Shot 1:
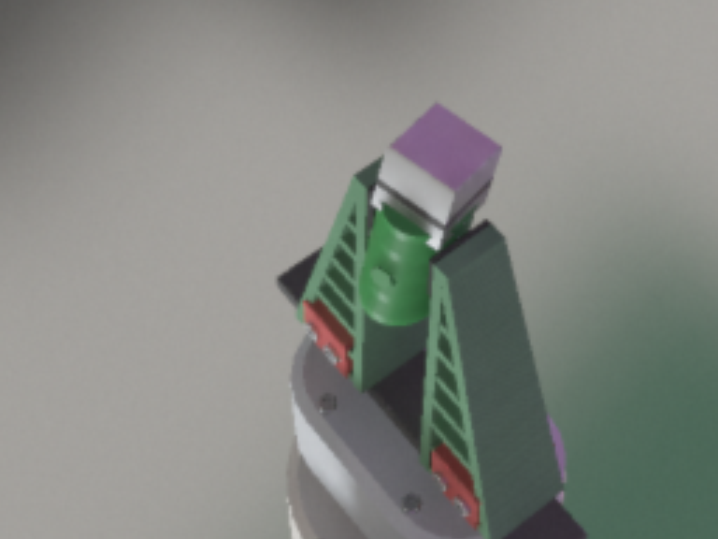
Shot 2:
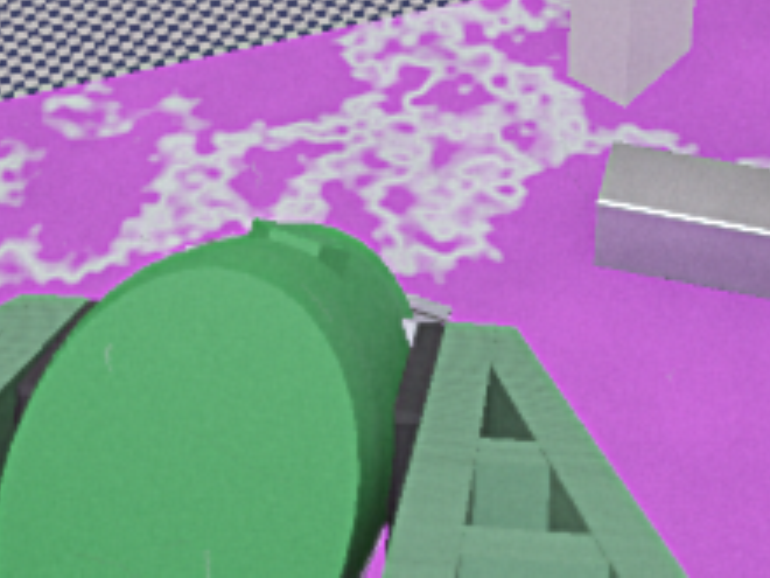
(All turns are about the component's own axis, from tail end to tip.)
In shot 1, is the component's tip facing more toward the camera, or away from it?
Toward
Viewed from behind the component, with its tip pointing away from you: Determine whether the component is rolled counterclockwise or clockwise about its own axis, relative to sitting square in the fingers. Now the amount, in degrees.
14° clockwise
